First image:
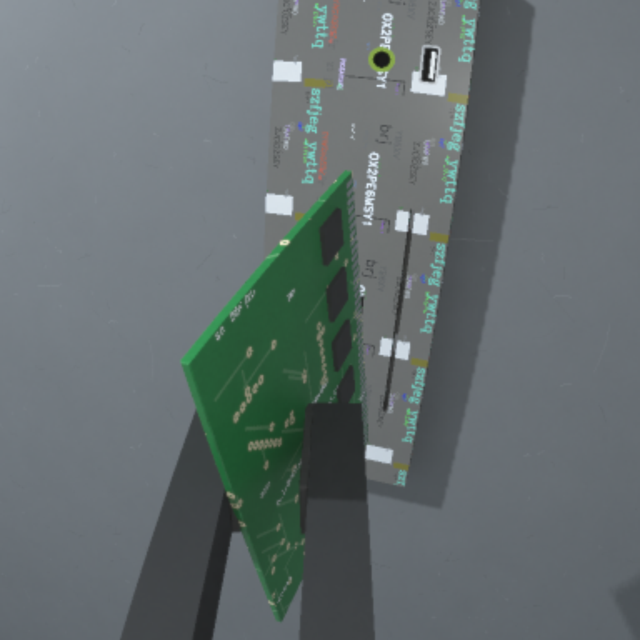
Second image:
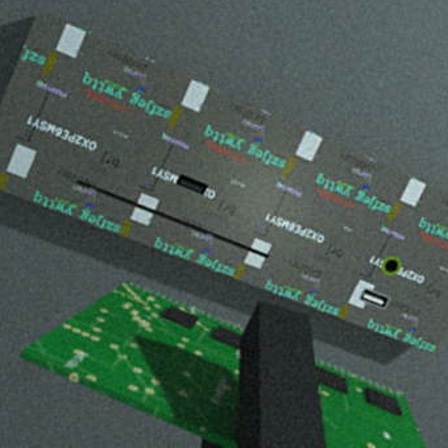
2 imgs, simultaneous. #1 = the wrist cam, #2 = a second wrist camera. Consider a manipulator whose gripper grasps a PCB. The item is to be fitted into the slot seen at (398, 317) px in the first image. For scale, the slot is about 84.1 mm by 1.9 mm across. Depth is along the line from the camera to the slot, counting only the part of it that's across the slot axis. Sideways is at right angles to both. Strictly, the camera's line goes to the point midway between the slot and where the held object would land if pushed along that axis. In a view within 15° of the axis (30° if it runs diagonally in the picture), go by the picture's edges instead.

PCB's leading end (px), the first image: (359, 326)
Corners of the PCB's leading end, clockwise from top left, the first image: (346, 178), (353, 178), (368, 433), (363, 432)
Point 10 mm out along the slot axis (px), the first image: (393, 326)
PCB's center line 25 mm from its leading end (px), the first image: (321, 394)
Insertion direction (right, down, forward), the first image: [0.26, -0.50, 0.82]
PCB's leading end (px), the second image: (261, 337)
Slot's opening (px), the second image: (175, 220)
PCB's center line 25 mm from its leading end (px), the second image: (253, 369)
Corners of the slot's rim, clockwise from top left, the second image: (81, 181), (265, 253), (263, 257), (79, 185)
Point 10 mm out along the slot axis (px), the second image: (175, 228)
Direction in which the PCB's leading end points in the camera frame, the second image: [0.10, 0.03, 0.99]
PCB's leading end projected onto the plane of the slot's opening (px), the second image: (234, 241)
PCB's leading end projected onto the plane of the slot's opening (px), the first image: (404, 251)
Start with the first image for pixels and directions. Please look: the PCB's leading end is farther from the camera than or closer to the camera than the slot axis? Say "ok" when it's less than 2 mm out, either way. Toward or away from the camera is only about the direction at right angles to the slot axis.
Closer
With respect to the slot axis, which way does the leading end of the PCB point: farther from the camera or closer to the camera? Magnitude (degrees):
18.5 degrees closer
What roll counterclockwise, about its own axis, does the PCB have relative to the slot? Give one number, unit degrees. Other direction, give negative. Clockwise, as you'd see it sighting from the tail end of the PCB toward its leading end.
4.0
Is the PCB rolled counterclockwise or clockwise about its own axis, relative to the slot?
Counterclockwise
